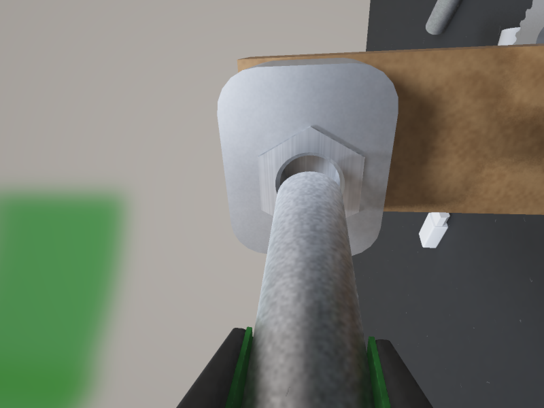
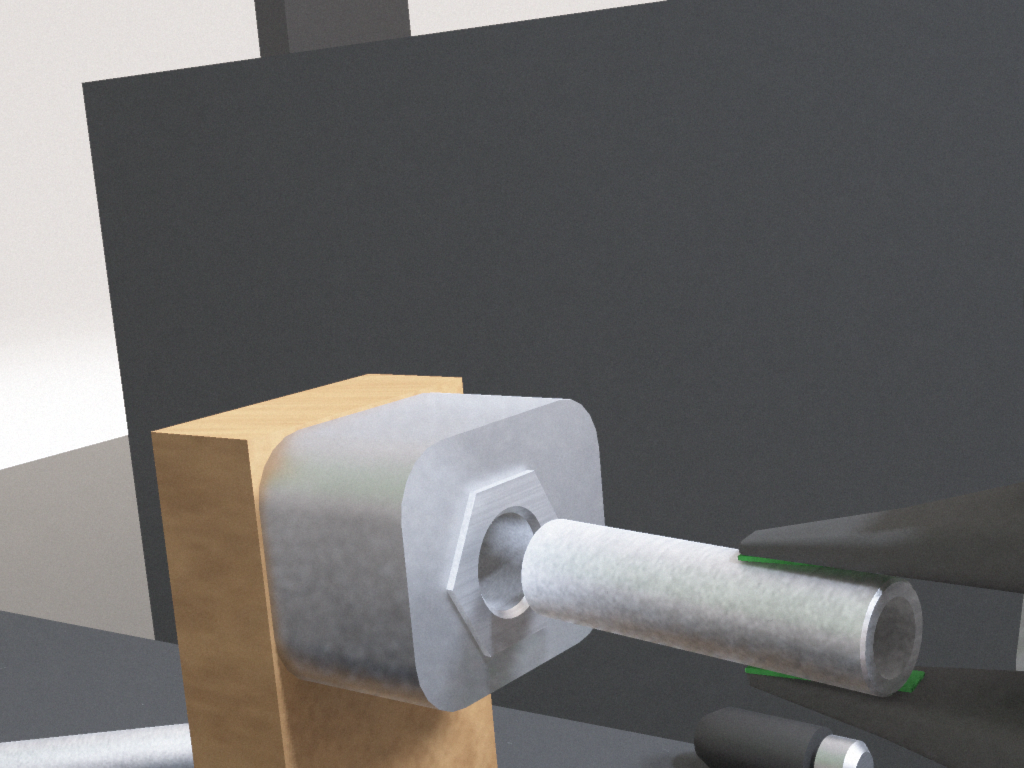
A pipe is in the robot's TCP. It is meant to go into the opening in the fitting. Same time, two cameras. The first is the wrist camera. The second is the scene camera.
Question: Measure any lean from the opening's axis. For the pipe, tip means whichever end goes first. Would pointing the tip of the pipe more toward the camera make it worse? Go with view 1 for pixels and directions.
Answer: Yes

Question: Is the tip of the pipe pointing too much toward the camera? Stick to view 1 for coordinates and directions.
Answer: Yes
